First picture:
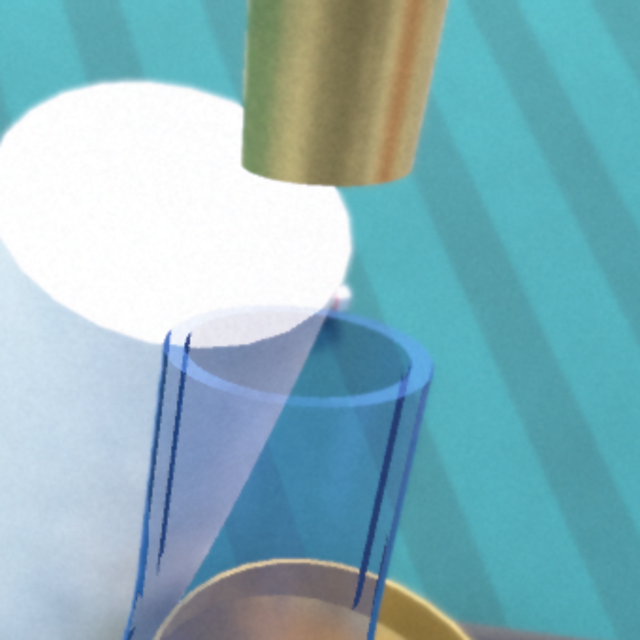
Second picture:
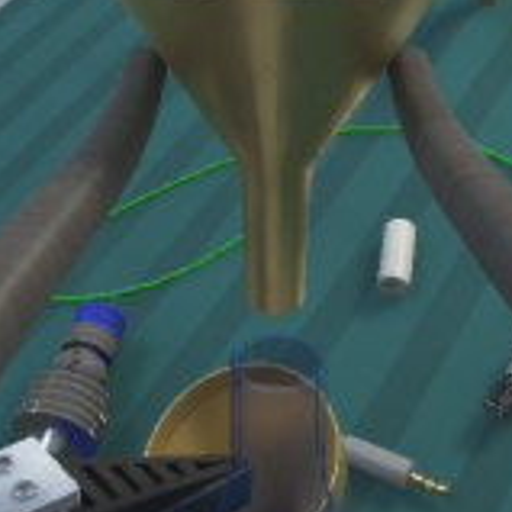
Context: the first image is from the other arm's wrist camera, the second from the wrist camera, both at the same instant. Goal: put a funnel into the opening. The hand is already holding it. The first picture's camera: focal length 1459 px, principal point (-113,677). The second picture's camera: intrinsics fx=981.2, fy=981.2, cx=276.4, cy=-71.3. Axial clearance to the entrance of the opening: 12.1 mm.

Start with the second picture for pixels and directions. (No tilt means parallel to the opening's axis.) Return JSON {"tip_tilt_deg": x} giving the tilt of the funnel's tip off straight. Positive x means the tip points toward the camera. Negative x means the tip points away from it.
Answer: {"tip_tilt_deg": 2.4}
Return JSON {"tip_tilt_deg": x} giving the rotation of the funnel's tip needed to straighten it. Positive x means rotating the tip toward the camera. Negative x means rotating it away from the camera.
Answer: {"tip_tilt_deg": -2.4}
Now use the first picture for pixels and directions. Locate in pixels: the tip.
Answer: (325,164)
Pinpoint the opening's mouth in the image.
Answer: (296,351)
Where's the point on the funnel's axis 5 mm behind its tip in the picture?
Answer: (336,76)
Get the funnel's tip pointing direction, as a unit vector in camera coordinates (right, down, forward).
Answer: [0.03, 0.84, 0.55]
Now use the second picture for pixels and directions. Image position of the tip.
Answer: (274,298)
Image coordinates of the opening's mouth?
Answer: (278,361)
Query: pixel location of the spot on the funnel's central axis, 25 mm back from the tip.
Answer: (275,160)
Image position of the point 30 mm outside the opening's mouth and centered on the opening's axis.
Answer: (279,201)
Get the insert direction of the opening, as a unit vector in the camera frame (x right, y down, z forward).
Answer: [0.00, 0.98, 0.18]
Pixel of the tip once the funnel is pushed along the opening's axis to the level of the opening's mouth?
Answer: (274,361)
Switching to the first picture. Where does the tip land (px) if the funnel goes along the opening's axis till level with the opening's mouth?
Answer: (292,355)
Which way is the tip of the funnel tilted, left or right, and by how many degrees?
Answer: Right, 2.1 degrees
